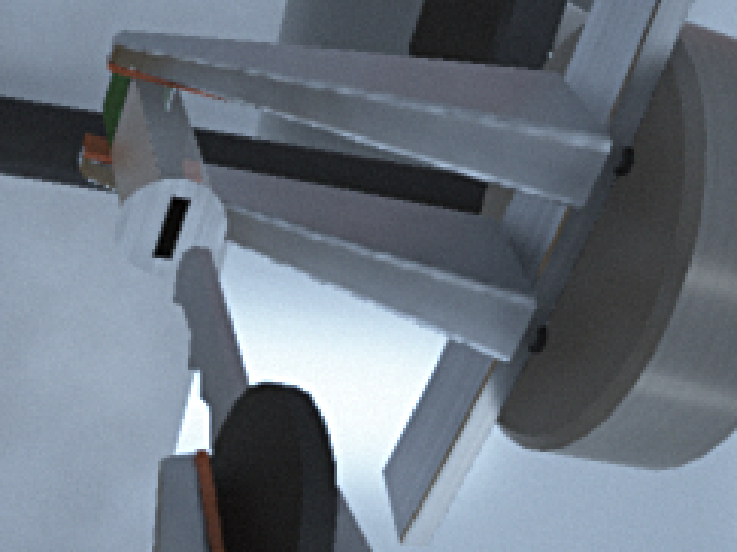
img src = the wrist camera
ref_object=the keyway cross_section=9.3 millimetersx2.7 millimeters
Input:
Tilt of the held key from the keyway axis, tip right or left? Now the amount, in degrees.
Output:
0°

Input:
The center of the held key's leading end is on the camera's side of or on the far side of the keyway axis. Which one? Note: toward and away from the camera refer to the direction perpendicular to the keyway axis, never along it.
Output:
camera's side

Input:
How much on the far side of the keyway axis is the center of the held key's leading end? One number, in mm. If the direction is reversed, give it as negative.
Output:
-1.7

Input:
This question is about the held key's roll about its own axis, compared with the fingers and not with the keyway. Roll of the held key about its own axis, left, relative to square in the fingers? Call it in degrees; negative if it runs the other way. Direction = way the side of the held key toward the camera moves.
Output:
-21

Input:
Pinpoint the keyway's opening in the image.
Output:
(171, 228)

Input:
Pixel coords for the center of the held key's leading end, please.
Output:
(187, 263)

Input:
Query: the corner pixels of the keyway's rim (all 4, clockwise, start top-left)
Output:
(171, 195), (191, 199), (171, 260), (151, 256)

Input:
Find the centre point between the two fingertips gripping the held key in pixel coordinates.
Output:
(236, 464)

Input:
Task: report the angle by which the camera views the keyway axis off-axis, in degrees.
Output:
32°

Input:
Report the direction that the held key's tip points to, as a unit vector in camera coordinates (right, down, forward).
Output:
[-0.07, -0.43, 0.90]

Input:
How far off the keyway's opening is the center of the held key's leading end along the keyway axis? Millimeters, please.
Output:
11.7 mm

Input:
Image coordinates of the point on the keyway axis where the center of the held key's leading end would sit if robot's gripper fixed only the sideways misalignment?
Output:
(183, 277)

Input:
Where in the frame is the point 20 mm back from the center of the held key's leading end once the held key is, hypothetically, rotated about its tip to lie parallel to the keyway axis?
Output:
(213, 363)

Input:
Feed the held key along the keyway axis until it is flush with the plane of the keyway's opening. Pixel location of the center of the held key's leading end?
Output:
(174, 215)

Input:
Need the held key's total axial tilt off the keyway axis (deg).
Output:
0°
